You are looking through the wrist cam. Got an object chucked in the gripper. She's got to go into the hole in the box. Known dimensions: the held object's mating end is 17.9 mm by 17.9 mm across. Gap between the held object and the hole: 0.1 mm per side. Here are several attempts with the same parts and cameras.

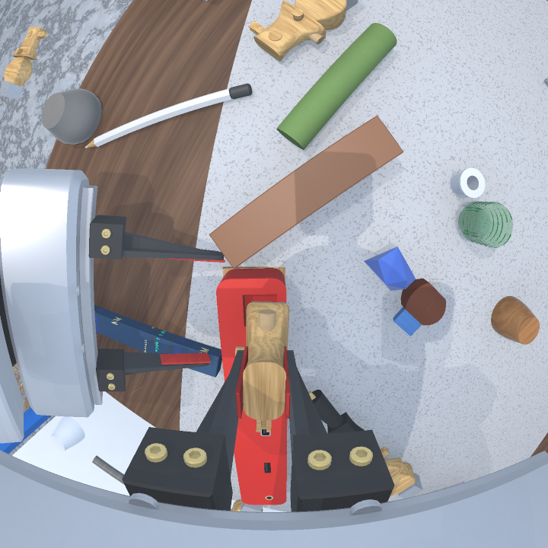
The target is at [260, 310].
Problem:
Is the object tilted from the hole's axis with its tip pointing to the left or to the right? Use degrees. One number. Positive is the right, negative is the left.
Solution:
0
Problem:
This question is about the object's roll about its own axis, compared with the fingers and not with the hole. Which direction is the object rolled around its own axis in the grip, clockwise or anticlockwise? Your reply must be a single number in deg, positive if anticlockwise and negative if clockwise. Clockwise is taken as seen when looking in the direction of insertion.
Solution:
-2
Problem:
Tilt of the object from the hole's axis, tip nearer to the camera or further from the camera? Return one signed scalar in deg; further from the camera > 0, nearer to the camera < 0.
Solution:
2
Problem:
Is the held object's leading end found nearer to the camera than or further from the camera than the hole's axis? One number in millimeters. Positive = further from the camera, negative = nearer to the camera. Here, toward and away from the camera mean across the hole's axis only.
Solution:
3
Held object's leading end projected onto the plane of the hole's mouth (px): [268, 317]

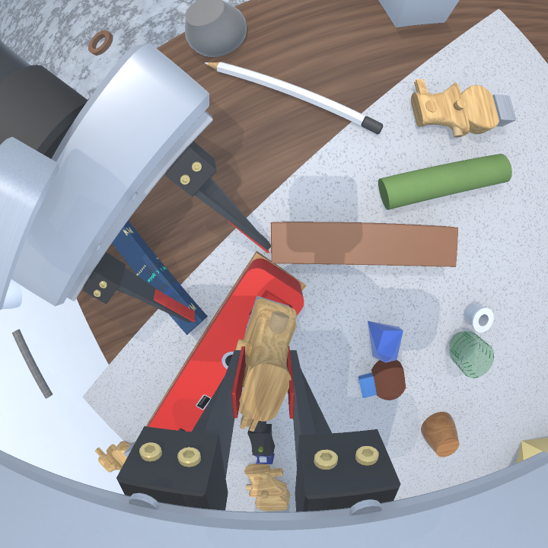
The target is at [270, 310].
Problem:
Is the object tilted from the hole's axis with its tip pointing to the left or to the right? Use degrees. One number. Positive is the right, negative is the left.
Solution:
-1
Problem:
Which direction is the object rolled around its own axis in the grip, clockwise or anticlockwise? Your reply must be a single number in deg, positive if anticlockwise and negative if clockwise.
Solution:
-19
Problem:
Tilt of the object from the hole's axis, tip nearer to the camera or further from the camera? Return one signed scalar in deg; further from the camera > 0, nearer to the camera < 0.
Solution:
3
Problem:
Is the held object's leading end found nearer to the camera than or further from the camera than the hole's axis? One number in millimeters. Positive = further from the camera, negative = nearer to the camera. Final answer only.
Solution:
-1
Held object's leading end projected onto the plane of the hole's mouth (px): [268, 308]

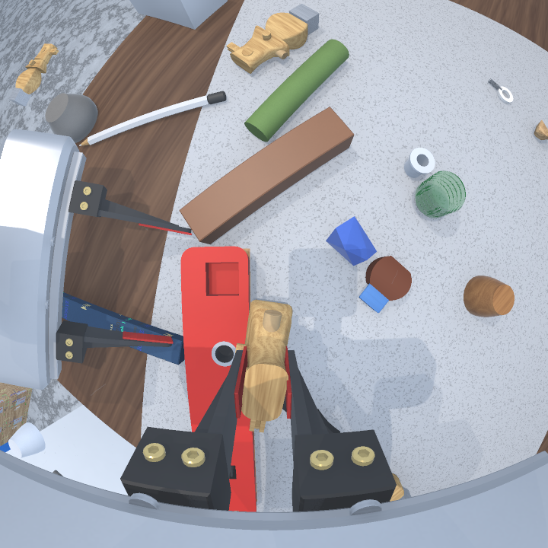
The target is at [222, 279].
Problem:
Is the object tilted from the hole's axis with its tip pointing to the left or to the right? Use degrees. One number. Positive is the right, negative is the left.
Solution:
3
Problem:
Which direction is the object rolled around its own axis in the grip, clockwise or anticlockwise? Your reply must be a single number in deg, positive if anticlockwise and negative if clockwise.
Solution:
-9
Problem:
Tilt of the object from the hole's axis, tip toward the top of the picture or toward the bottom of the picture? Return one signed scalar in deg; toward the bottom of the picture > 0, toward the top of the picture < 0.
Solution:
-11
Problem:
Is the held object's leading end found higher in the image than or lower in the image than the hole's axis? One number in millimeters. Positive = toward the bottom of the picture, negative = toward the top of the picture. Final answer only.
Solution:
19
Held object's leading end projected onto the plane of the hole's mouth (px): [267, 314]

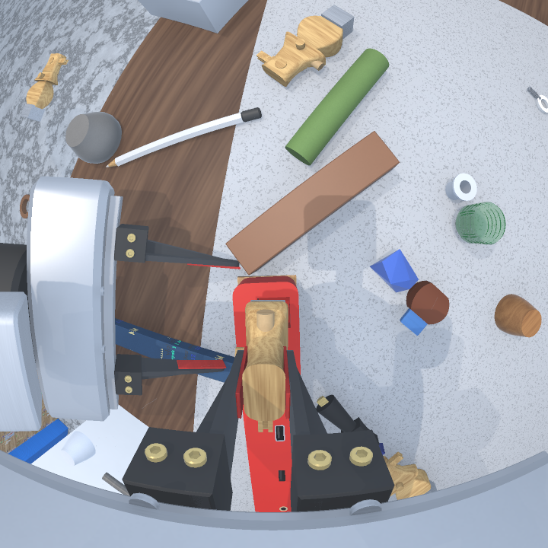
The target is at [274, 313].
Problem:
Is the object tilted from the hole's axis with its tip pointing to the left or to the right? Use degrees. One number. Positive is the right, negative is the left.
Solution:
-1
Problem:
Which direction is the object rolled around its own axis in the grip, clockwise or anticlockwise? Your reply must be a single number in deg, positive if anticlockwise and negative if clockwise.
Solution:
0
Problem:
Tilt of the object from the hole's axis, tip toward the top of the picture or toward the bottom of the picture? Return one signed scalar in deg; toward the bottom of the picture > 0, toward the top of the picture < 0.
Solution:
-5
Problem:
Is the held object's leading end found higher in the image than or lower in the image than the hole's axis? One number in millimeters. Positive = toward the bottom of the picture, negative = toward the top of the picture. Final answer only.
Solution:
-1
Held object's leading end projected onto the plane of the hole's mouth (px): [268, 311]

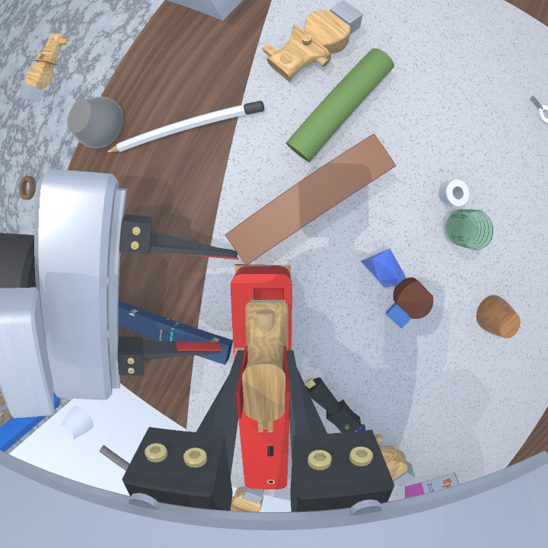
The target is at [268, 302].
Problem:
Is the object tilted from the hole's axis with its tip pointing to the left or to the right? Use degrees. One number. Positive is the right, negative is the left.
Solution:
0
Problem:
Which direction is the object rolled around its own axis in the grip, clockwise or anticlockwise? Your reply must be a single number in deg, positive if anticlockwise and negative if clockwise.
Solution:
0
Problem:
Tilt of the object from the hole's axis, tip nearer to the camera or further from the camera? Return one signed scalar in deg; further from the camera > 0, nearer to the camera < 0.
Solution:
0
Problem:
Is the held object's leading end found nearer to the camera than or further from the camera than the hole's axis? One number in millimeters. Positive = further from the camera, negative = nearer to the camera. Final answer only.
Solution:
0
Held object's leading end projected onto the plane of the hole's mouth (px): [268, 302]

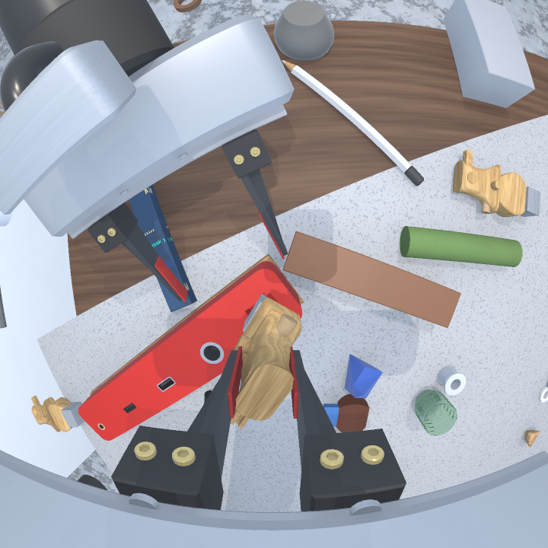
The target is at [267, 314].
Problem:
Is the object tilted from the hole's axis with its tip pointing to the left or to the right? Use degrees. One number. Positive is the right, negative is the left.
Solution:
-1
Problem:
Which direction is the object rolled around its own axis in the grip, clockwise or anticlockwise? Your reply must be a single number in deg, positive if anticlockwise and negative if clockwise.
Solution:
-31
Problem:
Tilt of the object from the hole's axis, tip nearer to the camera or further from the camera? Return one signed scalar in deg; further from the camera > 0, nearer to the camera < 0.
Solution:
0
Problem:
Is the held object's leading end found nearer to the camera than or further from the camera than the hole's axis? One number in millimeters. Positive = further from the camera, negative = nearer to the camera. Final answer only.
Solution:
-2
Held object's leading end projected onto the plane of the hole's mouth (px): [268, 310]

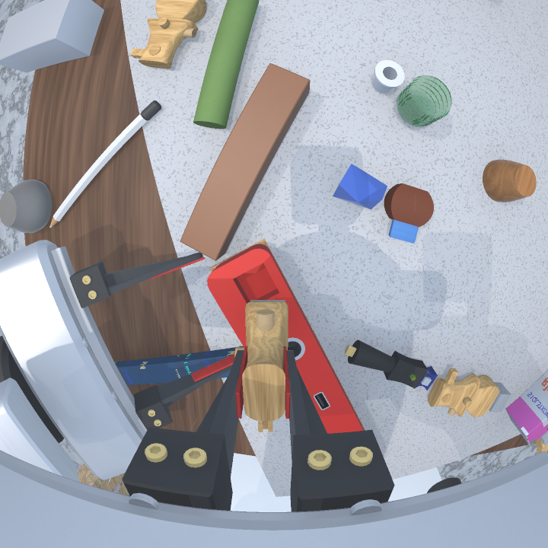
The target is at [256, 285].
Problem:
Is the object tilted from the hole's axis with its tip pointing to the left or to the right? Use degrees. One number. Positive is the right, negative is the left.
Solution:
2
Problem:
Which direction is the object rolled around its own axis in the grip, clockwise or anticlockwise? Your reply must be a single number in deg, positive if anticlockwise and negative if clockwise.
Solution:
0
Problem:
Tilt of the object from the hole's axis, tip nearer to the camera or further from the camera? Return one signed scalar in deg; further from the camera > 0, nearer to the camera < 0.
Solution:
-1
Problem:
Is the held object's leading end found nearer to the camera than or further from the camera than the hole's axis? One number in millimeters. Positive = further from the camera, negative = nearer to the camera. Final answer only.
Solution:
16
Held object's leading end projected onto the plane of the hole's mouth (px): [268, 314]

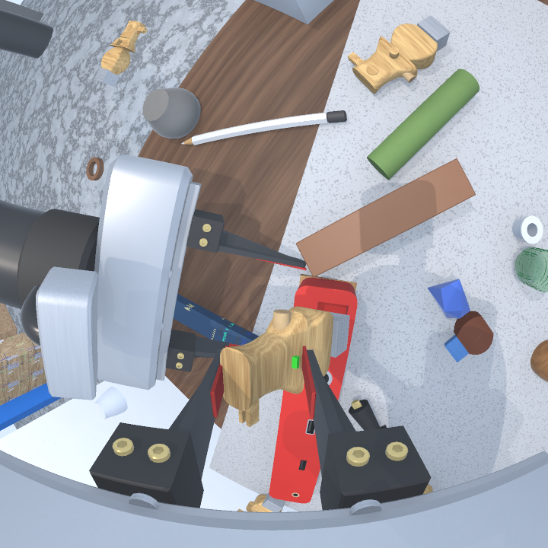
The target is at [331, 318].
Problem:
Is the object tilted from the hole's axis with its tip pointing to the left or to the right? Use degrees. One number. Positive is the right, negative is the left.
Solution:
25
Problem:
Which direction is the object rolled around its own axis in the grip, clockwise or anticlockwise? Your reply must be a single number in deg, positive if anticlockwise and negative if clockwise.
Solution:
-2
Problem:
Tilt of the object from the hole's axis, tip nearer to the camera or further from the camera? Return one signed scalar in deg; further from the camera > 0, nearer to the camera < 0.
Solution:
4
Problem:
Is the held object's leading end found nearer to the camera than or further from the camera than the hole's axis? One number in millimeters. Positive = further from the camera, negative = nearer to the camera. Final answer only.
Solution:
-2
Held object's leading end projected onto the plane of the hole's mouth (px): [333, 314]
